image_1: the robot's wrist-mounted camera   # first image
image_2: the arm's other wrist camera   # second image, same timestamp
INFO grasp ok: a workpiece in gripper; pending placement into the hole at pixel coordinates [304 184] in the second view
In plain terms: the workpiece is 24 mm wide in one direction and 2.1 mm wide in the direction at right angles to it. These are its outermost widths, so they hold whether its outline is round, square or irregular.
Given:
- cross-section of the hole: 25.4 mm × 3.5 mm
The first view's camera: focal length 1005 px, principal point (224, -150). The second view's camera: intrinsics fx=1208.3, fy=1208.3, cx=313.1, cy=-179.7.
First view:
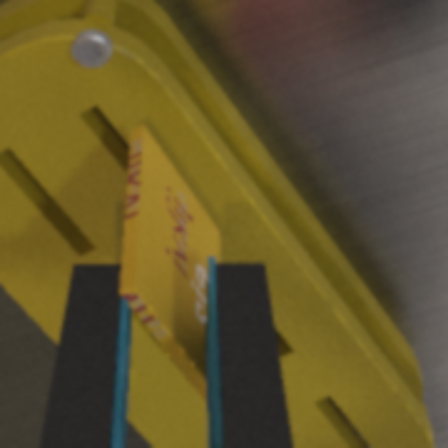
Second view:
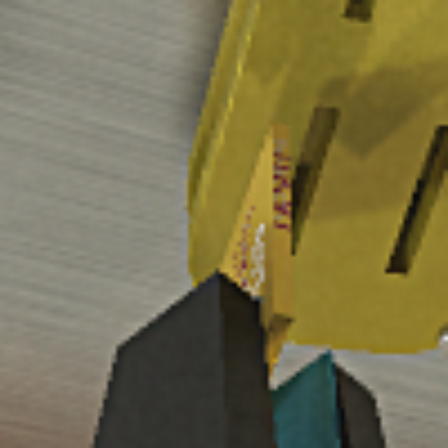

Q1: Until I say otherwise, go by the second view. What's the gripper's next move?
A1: Tilt the workpiece's back end 4° right, pivoting on its leading end. Turn it 2° counterclockwise, as seen from its back end. Move the workpiece 6.8 mm right and 4.4 mm away from the camera. Then push it straight in.
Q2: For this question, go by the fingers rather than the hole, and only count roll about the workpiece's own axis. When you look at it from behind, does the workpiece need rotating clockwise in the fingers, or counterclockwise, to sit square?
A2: clockwise
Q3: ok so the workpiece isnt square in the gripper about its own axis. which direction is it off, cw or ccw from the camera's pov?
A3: ccw
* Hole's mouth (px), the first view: (131, 163)
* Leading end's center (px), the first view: (176, 181)
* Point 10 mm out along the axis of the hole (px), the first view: (125, 209)
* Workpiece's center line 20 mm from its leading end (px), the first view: (175, 280)
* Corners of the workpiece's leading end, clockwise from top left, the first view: (131, 129), (143, 123), (219, 230), (207, 235)
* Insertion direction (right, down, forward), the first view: [0.01, -0.42, 0.91]
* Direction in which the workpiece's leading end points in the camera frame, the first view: [-0.04, -0.38, 0.93]
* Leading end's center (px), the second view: (253, 197)
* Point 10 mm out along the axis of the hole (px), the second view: (311, 235)
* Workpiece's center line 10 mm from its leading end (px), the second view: (252, 252)
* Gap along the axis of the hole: 6.6 mm
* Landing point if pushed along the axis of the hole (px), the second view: (250, 165)
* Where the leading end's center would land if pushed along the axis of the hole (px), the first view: (178, 152)
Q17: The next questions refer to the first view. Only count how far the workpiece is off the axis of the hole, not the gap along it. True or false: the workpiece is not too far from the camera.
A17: True
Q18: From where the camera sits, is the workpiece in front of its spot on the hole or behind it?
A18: in front
